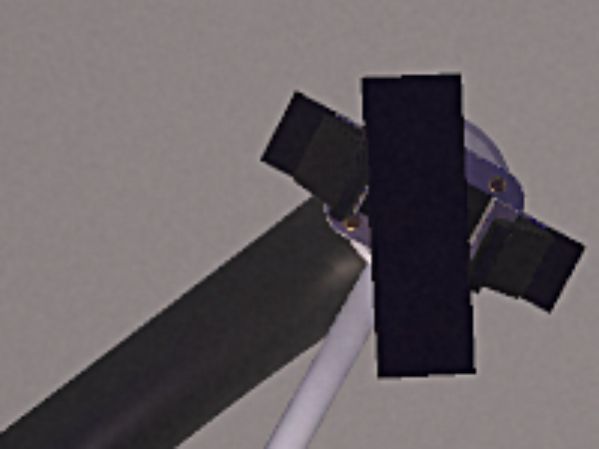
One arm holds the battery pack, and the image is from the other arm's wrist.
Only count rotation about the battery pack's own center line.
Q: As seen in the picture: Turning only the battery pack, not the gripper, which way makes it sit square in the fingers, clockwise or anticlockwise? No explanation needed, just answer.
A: clockwise
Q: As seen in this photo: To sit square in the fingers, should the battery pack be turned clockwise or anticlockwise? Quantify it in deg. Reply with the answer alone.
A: clockwise, 31°
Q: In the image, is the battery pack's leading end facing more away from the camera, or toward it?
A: toward
